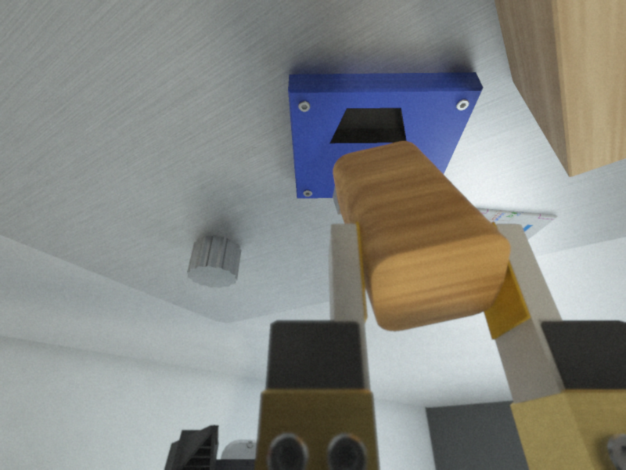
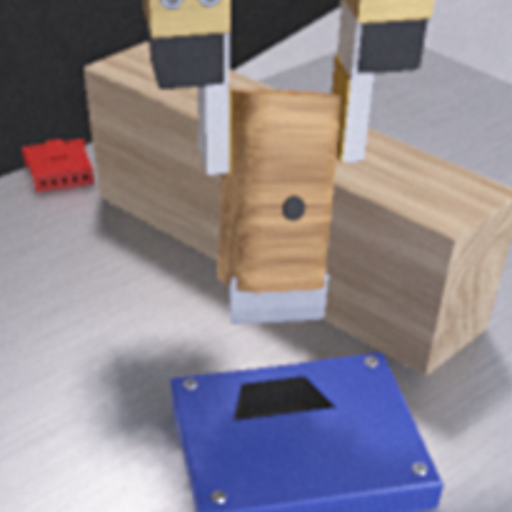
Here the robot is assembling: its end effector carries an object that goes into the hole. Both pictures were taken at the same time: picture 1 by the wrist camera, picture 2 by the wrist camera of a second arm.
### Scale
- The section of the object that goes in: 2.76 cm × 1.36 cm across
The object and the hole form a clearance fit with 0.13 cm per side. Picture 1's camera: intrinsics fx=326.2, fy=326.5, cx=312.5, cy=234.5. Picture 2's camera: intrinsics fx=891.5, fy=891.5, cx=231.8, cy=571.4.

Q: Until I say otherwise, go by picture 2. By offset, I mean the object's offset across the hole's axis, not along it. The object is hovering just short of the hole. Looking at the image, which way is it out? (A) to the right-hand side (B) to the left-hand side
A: B
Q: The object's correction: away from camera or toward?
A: Toward the camera.
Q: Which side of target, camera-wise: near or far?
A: Far.
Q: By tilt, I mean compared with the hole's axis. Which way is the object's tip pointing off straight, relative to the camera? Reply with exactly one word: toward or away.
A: toward
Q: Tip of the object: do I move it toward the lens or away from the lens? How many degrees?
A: Away from the lens, 21°
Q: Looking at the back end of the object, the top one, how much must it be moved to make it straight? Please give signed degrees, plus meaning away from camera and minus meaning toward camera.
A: -21°
